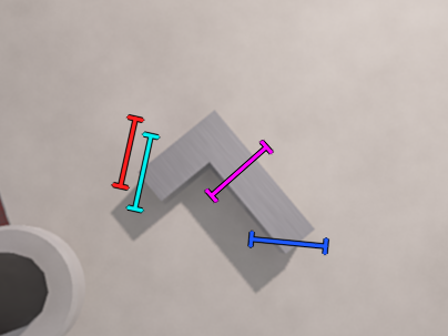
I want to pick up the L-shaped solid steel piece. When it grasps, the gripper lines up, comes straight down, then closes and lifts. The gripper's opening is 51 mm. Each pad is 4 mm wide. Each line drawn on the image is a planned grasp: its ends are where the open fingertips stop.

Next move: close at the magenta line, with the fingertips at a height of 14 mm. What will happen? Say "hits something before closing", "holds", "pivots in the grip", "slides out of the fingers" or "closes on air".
holds
